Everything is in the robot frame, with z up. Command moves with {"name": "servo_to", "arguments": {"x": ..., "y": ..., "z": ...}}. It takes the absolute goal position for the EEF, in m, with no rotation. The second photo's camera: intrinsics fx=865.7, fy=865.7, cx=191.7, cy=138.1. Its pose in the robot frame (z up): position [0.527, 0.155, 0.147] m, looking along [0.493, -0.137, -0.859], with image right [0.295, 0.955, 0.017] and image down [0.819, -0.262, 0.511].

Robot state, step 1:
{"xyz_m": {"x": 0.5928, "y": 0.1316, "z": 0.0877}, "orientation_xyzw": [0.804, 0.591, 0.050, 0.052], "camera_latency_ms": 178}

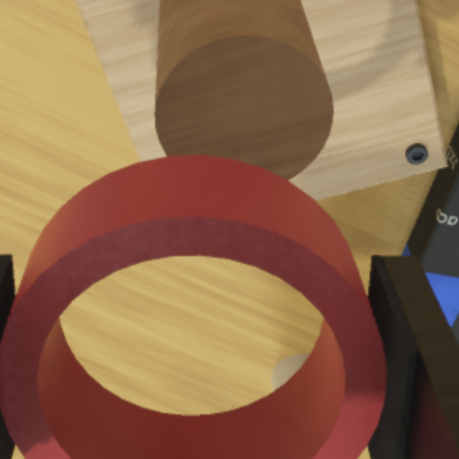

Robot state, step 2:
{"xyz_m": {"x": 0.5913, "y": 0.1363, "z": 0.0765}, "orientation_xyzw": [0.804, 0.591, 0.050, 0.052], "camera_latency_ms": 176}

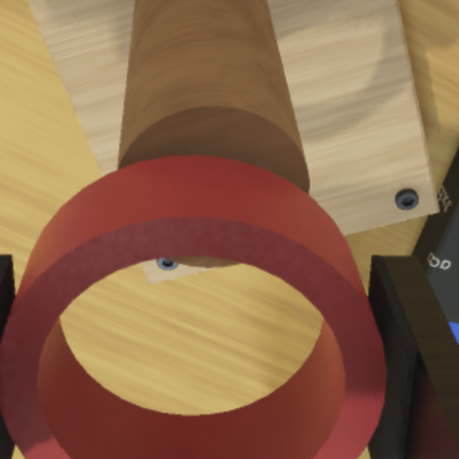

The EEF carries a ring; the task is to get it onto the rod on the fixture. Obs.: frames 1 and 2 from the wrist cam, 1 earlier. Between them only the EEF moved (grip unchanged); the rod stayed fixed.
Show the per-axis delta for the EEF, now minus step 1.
{"x": -0.0015, "y": 0.0047, "z": -0.0112}

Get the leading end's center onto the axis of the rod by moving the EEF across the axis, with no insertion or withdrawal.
{"name": "servo_to", "arguments": {"x": 0.5795, "y": 0.1424, "z": 0.0765}}
